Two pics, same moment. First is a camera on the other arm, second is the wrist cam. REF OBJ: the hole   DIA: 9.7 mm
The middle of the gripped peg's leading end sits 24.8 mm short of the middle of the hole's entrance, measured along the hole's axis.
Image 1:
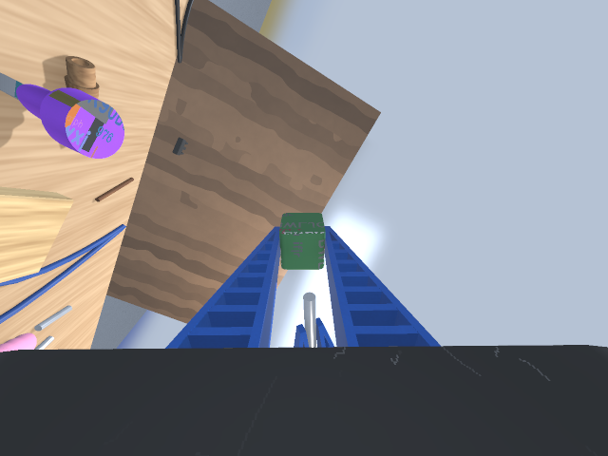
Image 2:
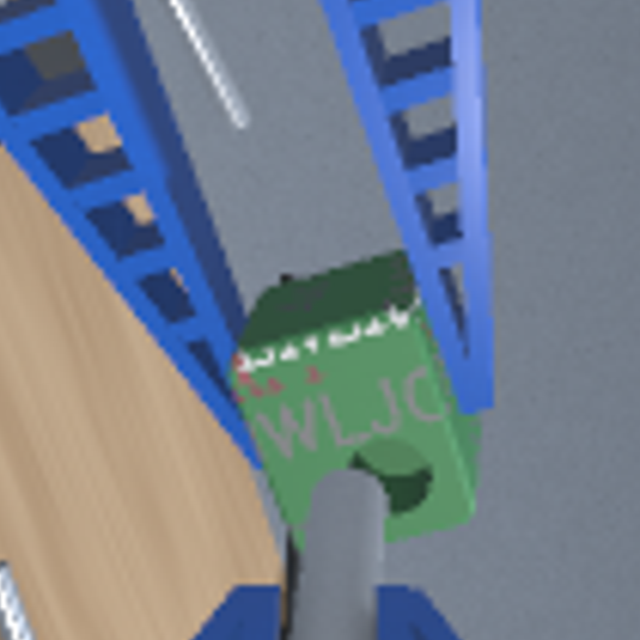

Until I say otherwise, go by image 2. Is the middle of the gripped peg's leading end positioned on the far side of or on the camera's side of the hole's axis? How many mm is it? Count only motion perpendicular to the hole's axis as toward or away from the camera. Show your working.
Image 2: tip at (348, 500), hole at (389, 477)
Image 1: tip at (309, 296), hole at (307, 251)
Let g be the gap along the axis, d the offset away from image 2's camera, and s the offset to the right in image 2
s ≈ -3.6 mm
In image 2 it looks 3.0 mm out along the axis: 0.45 g + 0.89 d + 0.02 s = 3.0
In image 1 it looks 26.3 mm out along the axis: 0.86 g - 0.44 d - 0.25 s = 26.3
Solving: g = 24.9 mm, d = -9.1 mm
So: camera's side, 9.1 mm
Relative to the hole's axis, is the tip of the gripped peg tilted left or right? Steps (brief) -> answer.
Tip at (348, 500)
20 mm back along its center line: (336, 617)
If it were straight, that would be at (324, 606)
The difference has a component of 13.4 px right
At about 11.48 px/mm, that's 13.4 / 11.48 = 1.2 mm
Its back end leans asin(1.2 / 20) = 3° that way, so its tip points left
So: left
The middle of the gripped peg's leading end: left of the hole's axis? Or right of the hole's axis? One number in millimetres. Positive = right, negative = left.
-3.6
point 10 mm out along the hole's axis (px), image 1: (307, 266)
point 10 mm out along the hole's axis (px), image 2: (381, 518)
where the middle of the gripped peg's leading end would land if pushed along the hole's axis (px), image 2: (372, 398)
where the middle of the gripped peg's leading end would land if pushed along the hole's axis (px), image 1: (309, 260)
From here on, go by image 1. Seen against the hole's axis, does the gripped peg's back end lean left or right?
right
